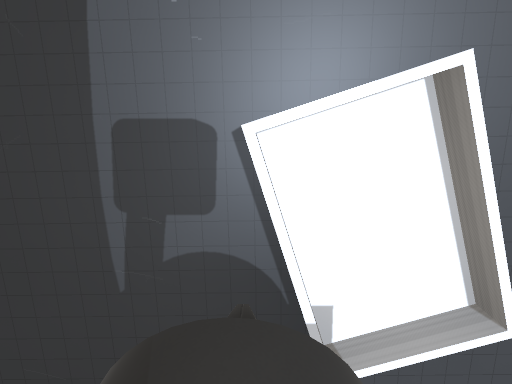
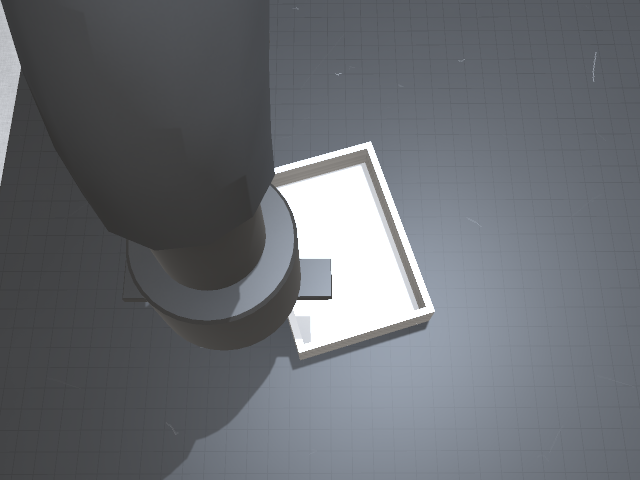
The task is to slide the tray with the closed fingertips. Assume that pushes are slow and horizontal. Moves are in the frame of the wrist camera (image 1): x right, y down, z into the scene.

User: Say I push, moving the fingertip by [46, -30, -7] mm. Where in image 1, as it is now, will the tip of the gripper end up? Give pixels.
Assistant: [349, 245]

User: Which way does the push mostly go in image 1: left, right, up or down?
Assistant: right

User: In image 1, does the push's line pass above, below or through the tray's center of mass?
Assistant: Through it

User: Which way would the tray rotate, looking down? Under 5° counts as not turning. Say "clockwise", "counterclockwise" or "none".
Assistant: none
